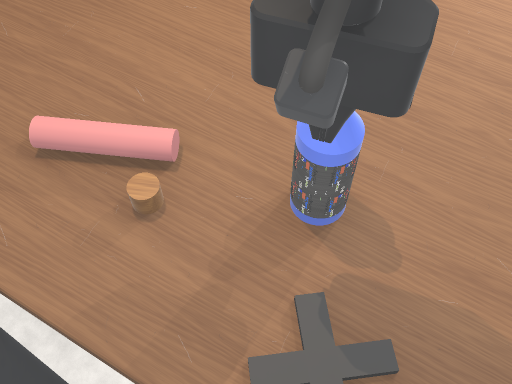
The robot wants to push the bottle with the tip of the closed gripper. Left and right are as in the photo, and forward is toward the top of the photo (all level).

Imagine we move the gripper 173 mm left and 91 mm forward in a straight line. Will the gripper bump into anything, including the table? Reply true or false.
false
